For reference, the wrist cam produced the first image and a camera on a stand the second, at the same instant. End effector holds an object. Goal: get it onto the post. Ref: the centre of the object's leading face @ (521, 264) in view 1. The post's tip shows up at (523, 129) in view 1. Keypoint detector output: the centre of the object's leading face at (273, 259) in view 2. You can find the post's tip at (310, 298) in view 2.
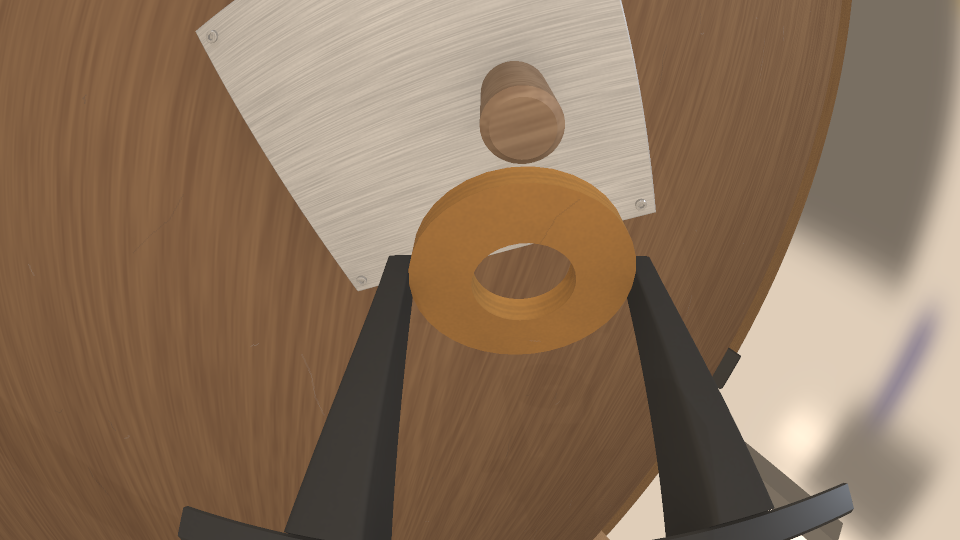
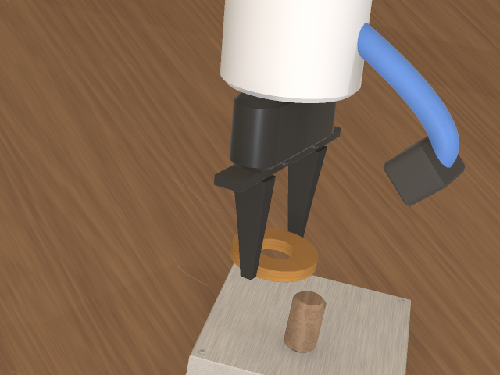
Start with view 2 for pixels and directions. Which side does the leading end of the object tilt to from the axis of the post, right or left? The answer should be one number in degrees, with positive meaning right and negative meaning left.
0
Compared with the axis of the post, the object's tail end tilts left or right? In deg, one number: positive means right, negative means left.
0
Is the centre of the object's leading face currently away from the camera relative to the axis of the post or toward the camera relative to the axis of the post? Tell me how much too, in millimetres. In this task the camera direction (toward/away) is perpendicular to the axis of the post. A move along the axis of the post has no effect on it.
away, 9.8 mm
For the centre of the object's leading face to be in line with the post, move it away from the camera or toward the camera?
toward
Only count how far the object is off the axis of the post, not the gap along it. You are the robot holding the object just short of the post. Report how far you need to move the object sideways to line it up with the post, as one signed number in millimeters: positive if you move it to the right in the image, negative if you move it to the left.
+24.3 mm
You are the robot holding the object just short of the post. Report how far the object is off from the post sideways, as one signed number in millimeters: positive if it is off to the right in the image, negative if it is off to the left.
-24.3 mm
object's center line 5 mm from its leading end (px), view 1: (523, 279)
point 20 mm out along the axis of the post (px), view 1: (533, 171)
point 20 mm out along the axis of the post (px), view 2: (317, 266)
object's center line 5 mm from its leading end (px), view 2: (274, 251)
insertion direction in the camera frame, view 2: [-0.17, 0.89, 0.42]
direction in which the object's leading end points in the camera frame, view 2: [-0.16, 0.89, 0.42]
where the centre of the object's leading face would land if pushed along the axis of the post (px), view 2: (269, 279)
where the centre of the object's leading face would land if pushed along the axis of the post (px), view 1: (518, 229)
